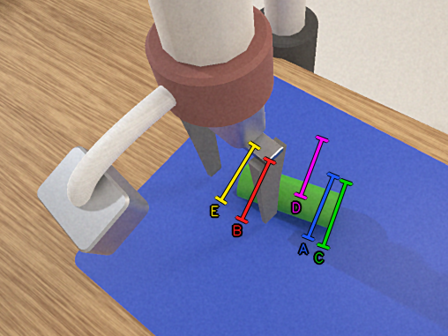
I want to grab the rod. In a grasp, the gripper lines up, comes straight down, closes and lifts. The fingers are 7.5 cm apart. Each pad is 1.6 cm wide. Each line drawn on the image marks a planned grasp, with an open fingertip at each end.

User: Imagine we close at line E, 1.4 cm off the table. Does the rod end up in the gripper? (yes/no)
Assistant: no
